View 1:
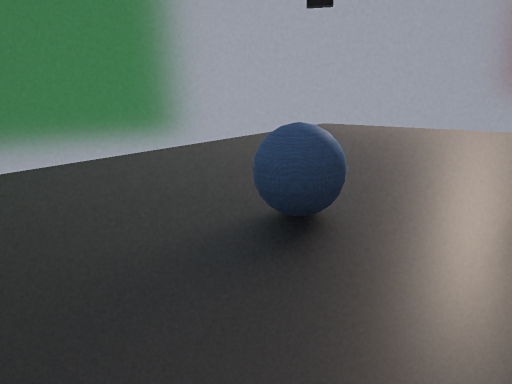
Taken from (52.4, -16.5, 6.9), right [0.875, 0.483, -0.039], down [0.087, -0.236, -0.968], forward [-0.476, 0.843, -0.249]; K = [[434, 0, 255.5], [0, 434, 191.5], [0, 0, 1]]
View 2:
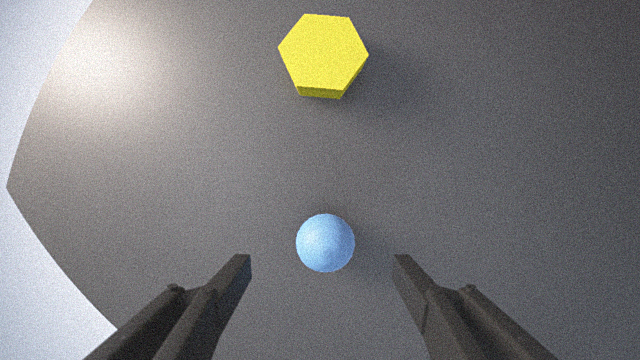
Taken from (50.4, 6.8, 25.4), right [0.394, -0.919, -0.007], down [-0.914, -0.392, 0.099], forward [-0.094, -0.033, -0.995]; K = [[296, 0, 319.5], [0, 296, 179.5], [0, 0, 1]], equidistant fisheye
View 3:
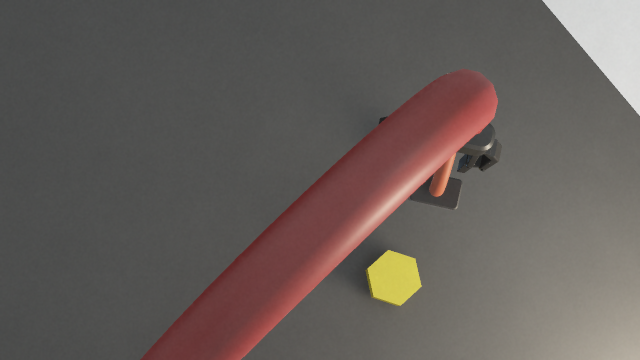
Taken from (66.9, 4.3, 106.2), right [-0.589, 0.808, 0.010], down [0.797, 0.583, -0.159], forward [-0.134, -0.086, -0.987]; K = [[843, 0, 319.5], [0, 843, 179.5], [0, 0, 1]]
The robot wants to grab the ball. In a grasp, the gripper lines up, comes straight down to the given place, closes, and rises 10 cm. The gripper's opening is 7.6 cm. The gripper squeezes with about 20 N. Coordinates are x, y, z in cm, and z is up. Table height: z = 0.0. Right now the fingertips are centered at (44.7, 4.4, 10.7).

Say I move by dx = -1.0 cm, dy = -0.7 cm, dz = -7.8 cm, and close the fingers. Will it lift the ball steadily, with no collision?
Yes
